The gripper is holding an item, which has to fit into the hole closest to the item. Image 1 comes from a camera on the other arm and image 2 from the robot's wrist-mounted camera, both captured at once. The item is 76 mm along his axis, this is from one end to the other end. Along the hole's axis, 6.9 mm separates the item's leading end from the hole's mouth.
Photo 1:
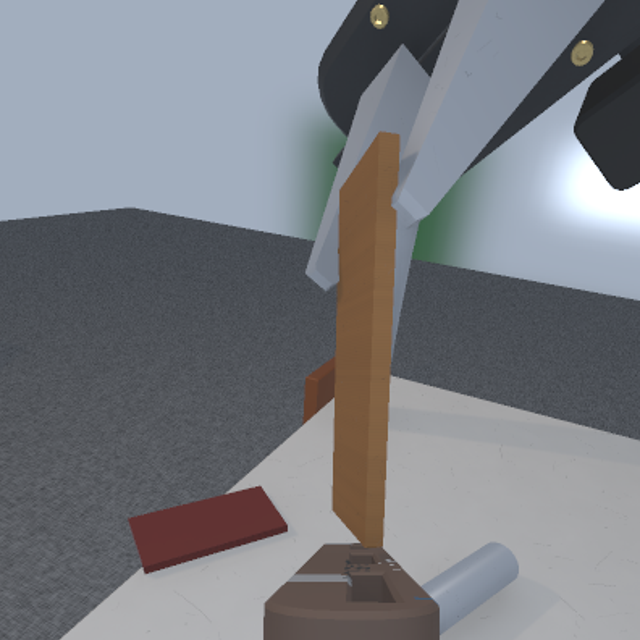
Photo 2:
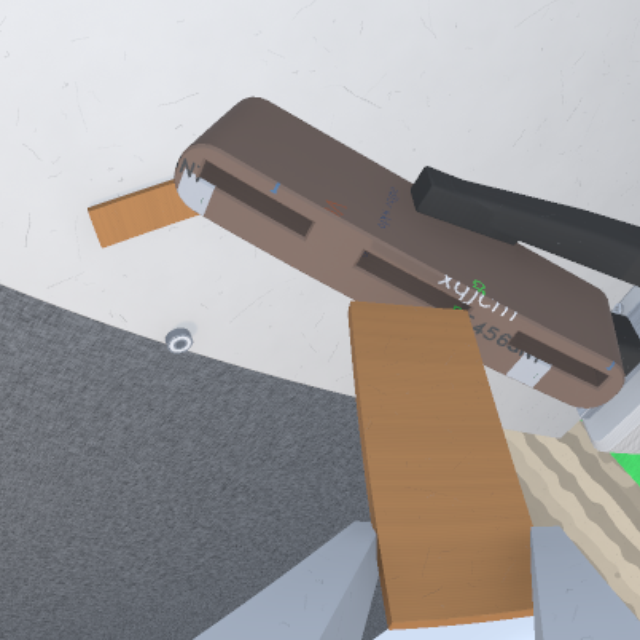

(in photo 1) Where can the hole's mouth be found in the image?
(363,557)
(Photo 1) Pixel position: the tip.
(354,526)
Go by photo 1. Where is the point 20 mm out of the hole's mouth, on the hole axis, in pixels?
(363,470)
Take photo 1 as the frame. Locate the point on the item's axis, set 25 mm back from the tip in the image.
(357,417)
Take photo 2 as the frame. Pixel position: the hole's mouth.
(413,287)
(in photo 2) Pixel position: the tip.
(408,311)
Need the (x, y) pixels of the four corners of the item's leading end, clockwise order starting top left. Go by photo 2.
(350,299), (467,309), (463,321), (347,311)
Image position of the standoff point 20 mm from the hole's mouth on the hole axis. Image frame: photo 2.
(402,339)
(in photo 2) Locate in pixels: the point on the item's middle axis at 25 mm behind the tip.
(424,391)
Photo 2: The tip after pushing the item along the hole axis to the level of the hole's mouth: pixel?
(411,294)
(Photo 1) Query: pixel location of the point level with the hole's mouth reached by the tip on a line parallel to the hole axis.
(354,557)
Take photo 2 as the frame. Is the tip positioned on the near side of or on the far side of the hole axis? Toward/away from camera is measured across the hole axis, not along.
Far side
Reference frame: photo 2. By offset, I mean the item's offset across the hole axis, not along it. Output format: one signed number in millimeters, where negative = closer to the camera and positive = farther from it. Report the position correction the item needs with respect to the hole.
-2.1
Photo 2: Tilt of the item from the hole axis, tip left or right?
Left
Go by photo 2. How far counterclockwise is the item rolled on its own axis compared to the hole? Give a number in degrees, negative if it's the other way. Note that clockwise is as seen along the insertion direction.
16
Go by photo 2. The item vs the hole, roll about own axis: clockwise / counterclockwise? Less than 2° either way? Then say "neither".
Counterclockwise
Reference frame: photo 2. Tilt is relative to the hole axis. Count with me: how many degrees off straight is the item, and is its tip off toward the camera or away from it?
4 degrees, toward the camera.
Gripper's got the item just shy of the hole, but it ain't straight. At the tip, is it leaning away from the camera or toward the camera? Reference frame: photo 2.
Toward
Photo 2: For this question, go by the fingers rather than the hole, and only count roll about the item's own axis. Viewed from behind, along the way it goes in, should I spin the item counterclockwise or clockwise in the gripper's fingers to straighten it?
counterclockwise
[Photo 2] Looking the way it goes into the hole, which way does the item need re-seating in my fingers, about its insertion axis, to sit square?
Counterclockwise
